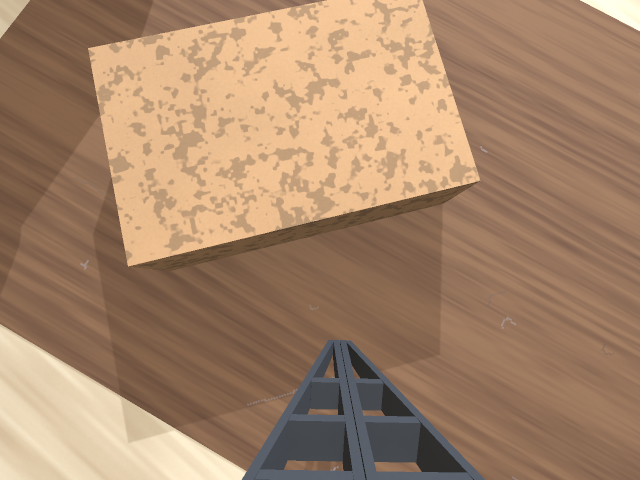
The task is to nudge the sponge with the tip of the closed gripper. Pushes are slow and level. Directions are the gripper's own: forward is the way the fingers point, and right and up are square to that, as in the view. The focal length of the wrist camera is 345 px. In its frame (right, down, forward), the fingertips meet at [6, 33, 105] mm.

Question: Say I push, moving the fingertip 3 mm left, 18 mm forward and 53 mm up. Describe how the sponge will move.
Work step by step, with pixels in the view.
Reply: The push goes from [339, 346] to [334, 169].
In the view, it goes mostly up.
The center of mass is at [285, 135].
The push's line passes right of the center of mass.
Pushing up, right of the center of mass, turns it counterclockwise.
Answer: It slides, and turns counterclockwise by about 10° (seen from above).
